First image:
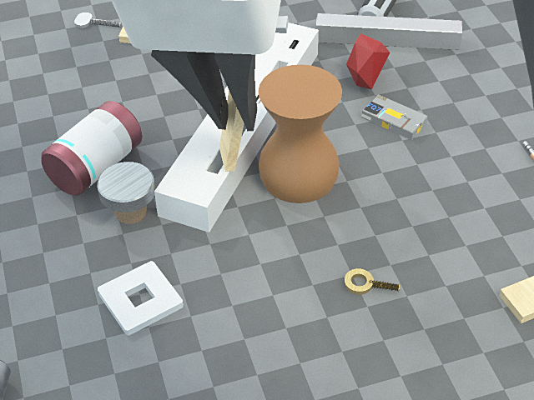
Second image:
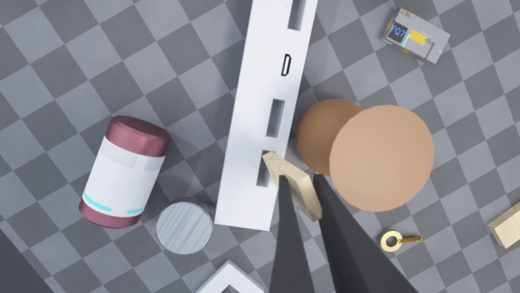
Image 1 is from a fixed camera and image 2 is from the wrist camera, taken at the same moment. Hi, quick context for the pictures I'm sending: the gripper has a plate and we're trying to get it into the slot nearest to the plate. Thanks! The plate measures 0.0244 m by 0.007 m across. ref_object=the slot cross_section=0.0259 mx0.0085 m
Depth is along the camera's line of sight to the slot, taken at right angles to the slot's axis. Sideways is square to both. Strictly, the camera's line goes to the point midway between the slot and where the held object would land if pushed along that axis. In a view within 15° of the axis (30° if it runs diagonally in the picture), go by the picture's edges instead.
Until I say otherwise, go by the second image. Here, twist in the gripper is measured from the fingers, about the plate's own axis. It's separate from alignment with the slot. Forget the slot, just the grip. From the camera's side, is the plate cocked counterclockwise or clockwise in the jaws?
counterclockwise

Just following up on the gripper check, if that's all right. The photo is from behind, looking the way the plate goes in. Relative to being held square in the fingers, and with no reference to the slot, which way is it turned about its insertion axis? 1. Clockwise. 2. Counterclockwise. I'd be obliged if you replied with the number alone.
2

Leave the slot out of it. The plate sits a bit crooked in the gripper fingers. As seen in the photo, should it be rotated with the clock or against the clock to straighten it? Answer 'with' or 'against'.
with

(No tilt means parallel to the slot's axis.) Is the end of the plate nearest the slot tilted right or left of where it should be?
left

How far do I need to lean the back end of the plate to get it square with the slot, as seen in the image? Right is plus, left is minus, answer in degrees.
-9°

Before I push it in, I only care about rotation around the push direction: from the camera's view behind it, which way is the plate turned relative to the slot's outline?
Counterclockwise

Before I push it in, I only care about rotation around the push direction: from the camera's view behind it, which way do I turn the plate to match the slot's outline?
Clockwise

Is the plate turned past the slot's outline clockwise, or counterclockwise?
counterclockwise

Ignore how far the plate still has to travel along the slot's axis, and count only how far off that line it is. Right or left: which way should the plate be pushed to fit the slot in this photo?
It should be pushed to the left.

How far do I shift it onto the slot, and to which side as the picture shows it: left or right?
4.9 mm to the left
